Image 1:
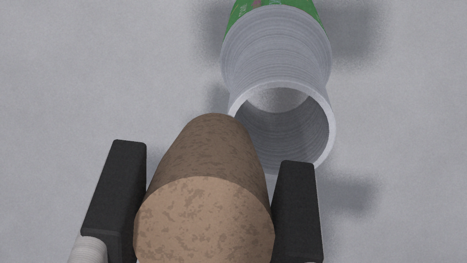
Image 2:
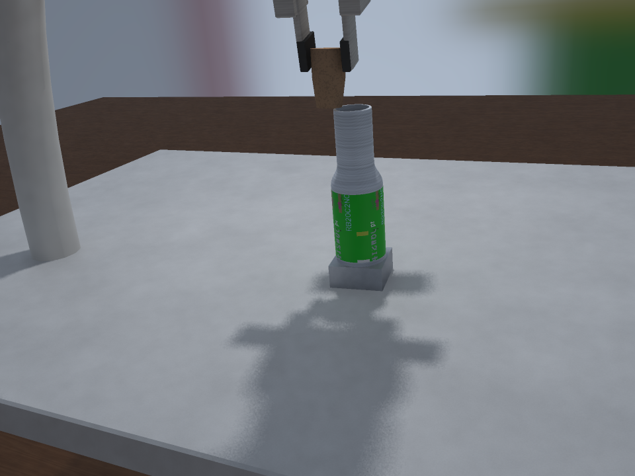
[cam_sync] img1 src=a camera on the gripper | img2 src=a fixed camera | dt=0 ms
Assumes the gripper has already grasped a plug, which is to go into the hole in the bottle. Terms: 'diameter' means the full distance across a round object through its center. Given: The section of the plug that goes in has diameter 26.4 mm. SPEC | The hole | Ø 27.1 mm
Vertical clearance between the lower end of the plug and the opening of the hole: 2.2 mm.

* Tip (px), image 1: (214, 147)
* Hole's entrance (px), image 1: (280, 133)
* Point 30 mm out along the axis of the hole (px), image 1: (283, 191)
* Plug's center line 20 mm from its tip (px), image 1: (210, 181)
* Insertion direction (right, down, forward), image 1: [0.06, -0.43, 0.90]
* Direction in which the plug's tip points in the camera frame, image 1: [0.02, -0.37, 0.93]
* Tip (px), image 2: (329, 107)
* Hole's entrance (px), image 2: (352, 107)
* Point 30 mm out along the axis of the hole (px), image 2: (350, 69)
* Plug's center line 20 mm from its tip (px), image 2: (328, 81)
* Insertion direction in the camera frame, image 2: [0.08, 0.92, 0.38]
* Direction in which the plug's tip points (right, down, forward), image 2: [0.03, 0.95, 0.32]
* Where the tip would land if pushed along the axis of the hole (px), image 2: (329, 109)
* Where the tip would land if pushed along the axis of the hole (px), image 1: (215, 144)

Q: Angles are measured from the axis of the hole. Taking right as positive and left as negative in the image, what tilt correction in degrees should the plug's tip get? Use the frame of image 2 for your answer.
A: 3°

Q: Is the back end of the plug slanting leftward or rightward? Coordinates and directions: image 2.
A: It slants rightward.

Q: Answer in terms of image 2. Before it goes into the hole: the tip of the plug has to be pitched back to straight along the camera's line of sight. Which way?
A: Away from the lens

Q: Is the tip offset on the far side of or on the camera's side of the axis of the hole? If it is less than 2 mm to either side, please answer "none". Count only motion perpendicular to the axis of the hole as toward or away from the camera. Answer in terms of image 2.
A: none

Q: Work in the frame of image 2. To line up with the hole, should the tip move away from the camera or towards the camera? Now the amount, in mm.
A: 1.1 mm away

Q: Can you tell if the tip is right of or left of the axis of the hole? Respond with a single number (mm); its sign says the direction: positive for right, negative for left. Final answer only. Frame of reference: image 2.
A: -18.4

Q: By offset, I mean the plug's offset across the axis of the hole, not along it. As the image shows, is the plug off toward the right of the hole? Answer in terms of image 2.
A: No

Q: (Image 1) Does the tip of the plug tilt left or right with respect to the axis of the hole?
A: Left

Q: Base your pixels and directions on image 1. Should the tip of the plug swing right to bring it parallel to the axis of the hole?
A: Yes
